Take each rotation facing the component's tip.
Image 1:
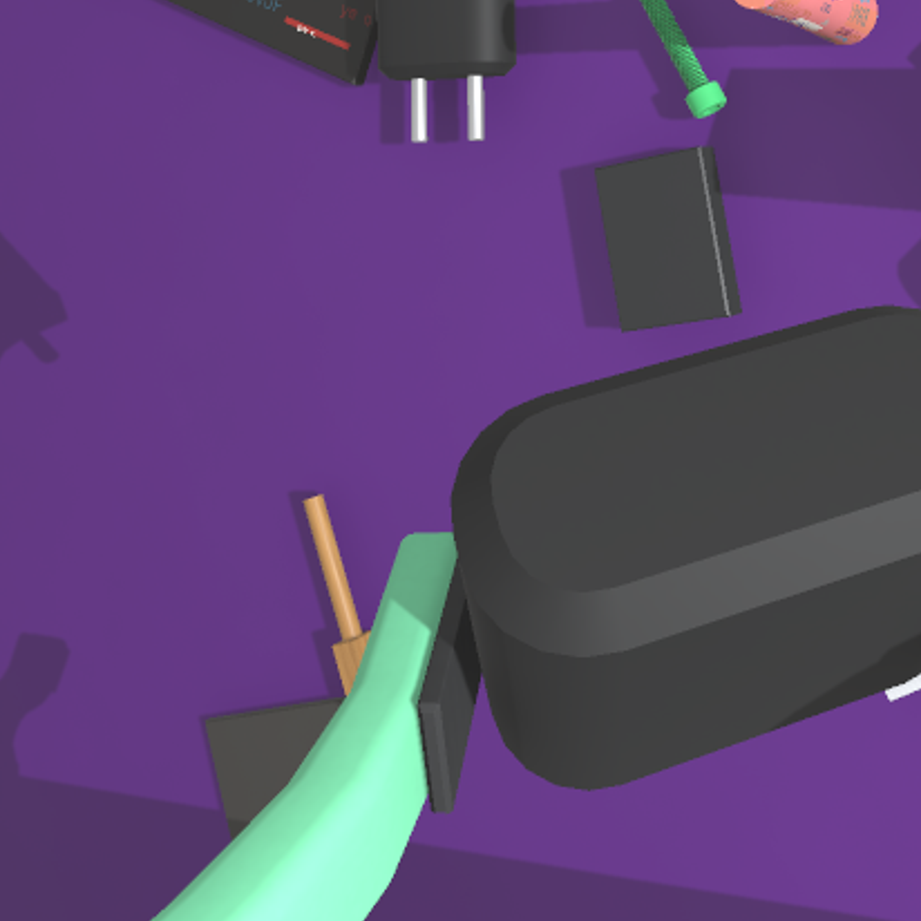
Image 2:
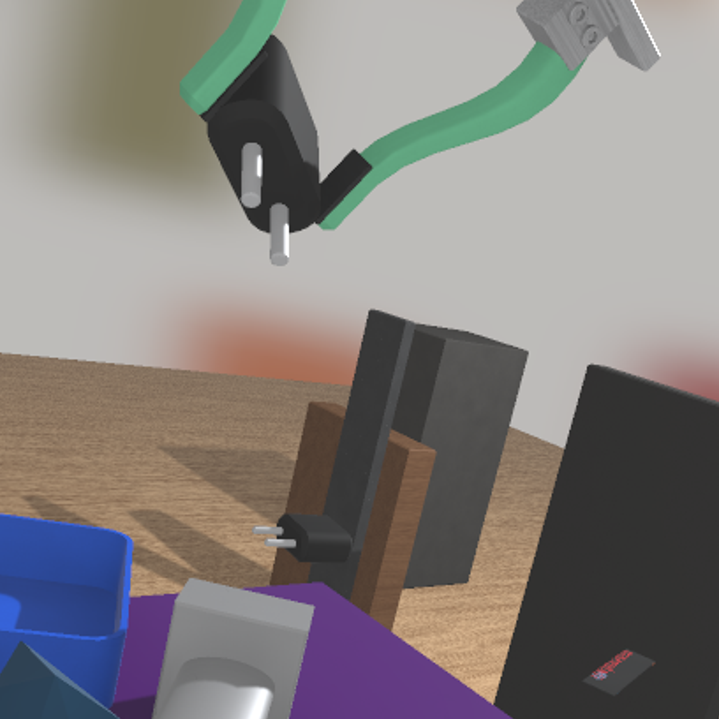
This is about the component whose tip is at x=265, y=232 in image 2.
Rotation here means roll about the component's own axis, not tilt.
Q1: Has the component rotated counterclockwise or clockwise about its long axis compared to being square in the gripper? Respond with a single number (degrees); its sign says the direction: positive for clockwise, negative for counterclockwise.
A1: 20
